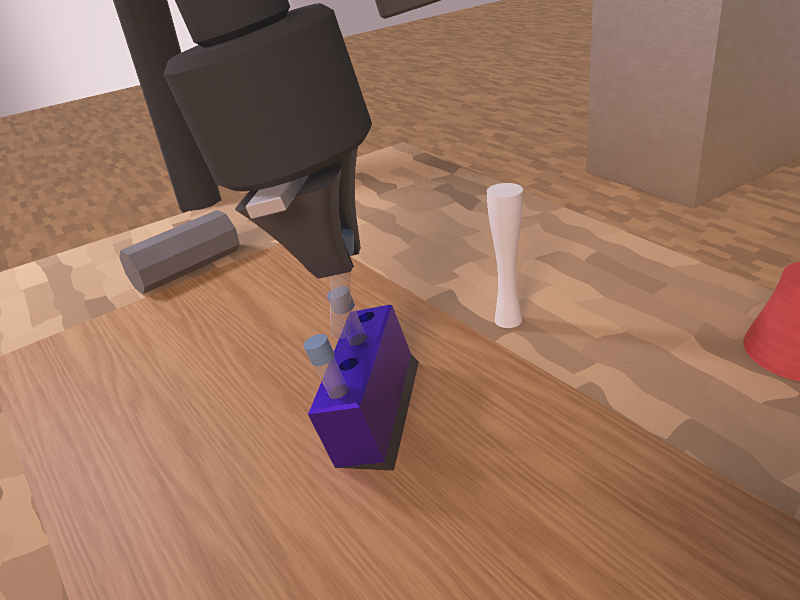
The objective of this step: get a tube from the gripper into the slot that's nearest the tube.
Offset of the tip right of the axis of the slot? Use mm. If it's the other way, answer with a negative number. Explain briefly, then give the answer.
Tip at [339, 334], slot at [348, 364]
Gap along the axis ≈ 16.4 mm
Pushed straight in, it lands at [350, 359]
Its miss has a component of 3.6 px right
Scale that way ≈ 1.92 px/mm
Offset = 3.6 / 1.92 = 1.9 mm
Answer: 1.9
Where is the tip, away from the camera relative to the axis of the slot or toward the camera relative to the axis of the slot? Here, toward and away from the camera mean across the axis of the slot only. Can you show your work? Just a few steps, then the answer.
Tip at [339, 334], slot at [348, 364]
Gap along the axis ≈ 16.4 mm
Pushed straight in, it lands at [350, 359]
Its miss has a component of 3.3 px away from the camera
Scale that way ≈ 1.01 px/mm
Offset = 3.3 / 1.01 = 3.3 mm
Answer: Away
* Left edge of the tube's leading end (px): [331, 335]
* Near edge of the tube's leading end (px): [341, 339]
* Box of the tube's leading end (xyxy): [330, 330, 348, 339]
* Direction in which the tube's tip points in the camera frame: [-0.06, 0.90, 0.43]
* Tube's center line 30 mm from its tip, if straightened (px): [318, 286]
